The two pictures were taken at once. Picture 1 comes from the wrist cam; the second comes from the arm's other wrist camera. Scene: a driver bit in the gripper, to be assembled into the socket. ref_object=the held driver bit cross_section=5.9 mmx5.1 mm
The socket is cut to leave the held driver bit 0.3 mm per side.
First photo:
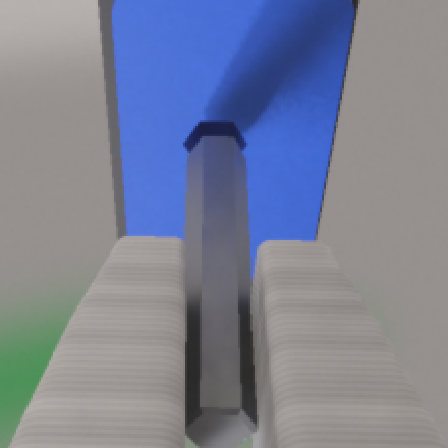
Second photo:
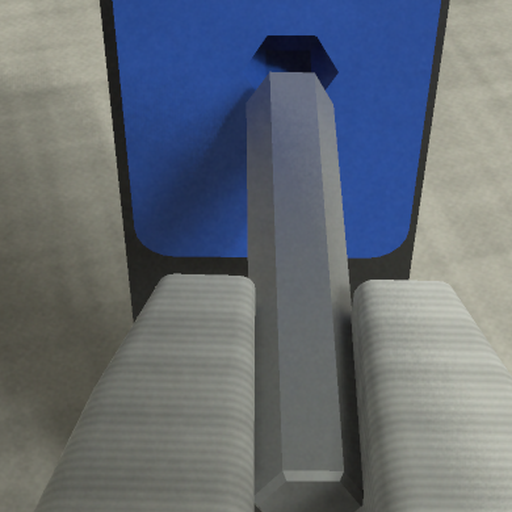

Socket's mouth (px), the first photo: (215, 144)
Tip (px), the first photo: (216, 155)
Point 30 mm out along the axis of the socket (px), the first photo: (222, 391)
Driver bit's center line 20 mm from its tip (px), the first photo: (217, 305)
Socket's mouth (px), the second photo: (290, 72)
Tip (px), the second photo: (289, 100)
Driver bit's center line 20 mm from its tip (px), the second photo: (300, 320)
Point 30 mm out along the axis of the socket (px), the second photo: (299, 410)
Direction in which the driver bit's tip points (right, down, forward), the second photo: [-0.01, -0.76, 0.65]
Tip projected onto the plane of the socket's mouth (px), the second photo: (289, 79)
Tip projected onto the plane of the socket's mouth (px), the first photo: (216, 139)
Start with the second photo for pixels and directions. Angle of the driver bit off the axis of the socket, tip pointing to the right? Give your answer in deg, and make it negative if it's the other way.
-1
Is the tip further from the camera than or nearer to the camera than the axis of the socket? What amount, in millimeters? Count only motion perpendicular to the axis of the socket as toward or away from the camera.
0.6 mm further
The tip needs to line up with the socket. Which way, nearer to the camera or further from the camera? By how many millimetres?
0.6 mm nearer
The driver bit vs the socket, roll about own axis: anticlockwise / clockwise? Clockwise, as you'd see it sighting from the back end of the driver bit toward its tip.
Clockwise
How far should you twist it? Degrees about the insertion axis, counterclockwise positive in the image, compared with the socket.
+2
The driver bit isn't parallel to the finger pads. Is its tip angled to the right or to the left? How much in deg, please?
1° left
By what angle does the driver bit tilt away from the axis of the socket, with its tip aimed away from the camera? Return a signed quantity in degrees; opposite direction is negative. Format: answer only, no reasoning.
-2
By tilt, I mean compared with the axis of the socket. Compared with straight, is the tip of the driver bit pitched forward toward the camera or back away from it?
The tip is pitched forward toward the camera.
